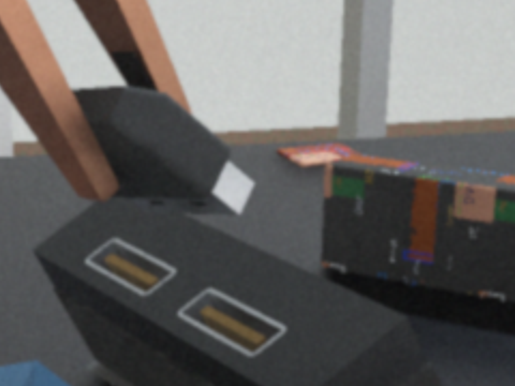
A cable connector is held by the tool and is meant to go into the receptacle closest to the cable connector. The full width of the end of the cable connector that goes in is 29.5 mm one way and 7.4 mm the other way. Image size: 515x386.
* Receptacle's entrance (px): [230, 321]
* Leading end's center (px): [198, 198]
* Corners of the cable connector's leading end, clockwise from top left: [160, 182], [255, 182], [240, 216], [145, 213]
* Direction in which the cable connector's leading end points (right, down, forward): [0.71, 0.40, 0.58]
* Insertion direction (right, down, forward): [0.47, 0.69, 0.55]
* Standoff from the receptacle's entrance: 27.8 mm
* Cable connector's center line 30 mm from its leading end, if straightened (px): [135, 74]
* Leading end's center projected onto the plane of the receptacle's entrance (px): [252, 302]
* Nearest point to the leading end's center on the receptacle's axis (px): [175, 217]
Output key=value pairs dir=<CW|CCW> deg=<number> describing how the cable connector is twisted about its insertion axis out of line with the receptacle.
dir=CCW deg=15.2
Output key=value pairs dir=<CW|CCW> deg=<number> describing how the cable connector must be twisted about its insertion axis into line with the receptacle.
dir=CW deg=15.2
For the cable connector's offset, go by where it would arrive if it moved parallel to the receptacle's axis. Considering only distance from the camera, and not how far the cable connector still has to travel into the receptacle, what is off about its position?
It is too far from the camera
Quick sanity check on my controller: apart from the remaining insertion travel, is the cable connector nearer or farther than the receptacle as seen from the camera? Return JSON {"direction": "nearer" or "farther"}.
{"direction": "farther"}
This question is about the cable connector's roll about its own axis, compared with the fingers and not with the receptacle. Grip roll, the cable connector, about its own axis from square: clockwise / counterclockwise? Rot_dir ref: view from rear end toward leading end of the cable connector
Counterclockwise
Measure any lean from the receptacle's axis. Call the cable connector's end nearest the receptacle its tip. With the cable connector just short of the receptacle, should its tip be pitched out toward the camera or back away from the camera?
Out toward the camera
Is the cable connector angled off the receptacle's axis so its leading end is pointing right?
Yes
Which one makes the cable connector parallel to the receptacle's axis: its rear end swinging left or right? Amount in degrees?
Right, 19.4°
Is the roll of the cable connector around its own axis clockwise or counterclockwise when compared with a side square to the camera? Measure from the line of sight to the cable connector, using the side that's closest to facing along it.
Counterclockwise
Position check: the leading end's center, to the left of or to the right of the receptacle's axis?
Right
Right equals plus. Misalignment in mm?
5.9 mm
